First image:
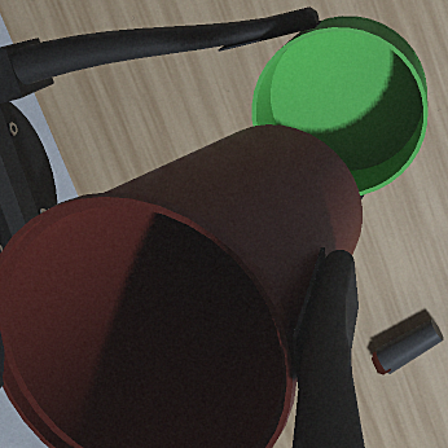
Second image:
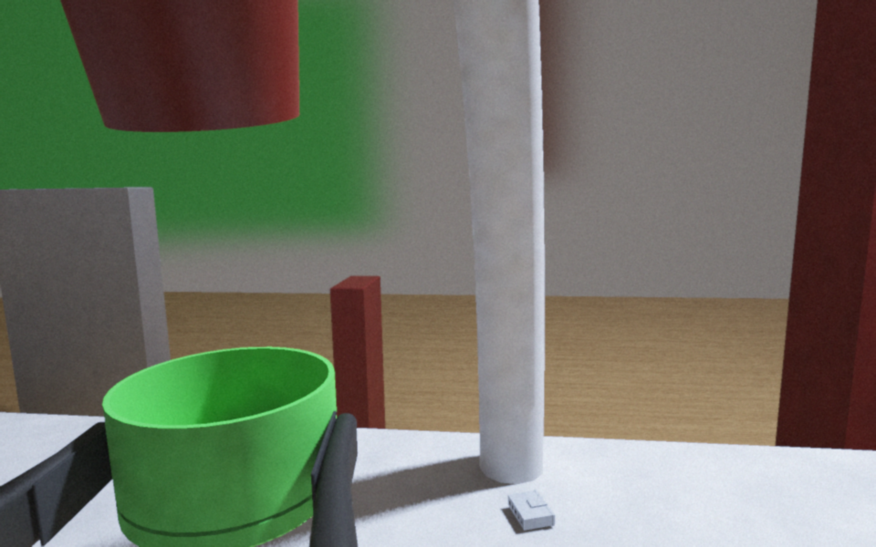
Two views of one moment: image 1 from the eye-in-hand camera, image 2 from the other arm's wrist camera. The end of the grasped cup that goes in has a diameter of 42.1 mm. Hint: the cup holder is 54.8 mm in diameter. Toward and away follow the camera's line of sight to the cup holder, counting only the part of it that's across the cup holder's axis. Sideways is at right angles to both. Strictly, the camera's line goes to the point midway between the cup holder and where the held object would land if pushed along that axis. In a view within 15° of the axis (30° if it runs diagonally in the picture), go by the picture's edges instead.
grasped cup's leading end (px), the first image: (279, 207)
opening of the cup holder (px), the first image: (340, 114)
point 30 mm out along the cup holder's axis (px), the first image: (329, 139)
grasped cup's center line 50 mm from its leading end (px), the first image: (169, 317)
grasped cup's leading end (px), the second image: (207, 118)
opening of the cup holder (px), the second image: (226, 379)
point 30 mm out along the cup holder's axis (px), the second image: (216, 271)
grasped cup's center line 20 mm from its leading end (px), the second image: (191, 24)
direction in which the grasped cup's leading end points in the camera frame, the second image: [0.01, 0.92, 0.40]
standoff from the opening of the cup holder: 68 mm
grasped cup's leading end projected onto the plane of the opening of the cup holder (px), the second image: (231, 392)
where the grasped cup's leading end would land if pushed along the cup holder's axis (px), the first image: (317, 132)
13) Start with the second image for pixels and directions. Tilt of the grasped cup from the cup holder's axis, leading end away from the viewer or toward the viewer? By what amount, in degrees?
away, 12 degrees
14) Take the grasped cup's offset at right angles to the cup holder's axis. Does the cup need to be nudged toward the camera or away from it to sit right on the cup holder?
Away from it
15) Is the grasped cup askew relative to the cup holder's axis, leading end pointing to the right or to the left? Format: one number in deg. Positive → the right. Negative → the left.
5
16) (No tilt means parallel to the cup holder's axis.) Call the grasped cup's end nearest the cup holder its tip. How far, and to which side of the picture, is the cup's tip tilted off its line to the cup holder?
5° to the right
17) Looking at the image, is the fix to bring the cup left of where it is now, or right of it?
The fix is to bring it left.
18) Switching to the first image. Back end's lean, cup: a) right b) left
b
